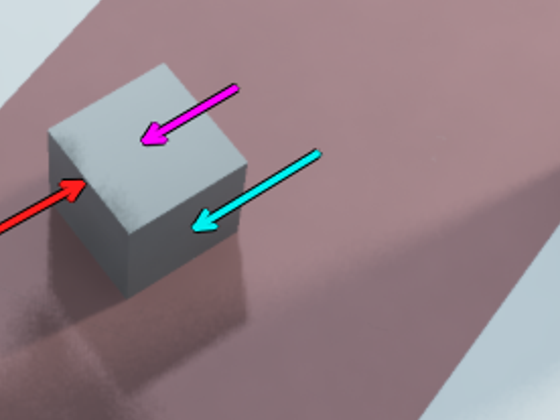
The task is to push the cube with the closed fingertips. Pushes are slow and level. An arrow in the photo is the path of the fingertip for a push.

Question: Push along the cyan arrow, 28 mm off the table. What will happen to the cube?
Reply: It slides, and turns clockwise by about 45° (seen from above).
